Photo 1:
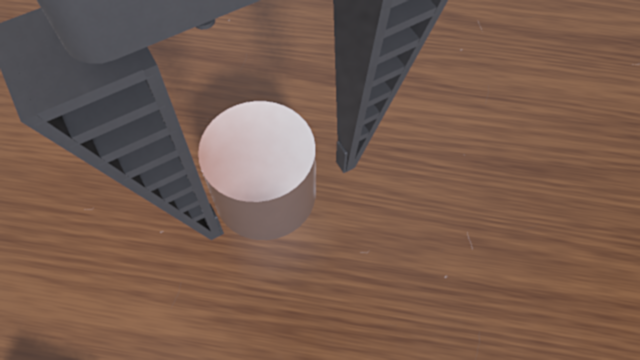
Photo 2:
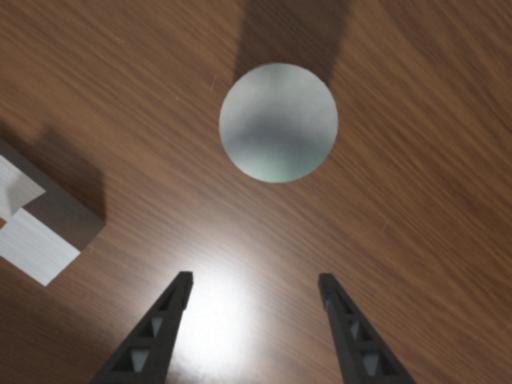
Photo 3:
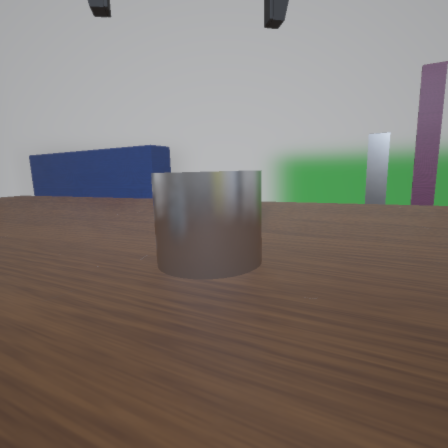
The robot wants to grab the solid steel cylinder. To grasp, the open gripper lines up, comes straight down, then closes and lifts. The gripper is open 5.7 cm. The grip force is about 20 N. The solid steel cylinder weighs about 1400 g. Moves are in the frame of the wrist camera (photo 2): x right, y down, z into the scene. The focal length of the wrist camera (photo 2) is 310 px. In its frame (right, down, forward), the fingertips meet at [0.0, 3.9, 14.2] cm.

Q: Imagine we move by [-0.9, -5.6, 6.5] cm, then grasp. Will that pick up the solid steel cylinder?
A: No

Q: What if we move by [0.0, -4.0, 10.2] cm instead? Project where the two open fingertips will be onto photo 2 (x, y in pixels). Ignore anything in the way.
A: [219, 191] and [292, 192]

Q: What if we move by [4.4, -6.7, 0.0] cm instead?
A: [288, 131] and [413, 132]

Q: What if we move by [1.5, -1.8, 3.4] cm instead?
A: [232, 229] and [332, 231]

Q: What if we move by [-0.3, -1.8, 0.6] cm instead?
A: [190, 235] and [309, 237]
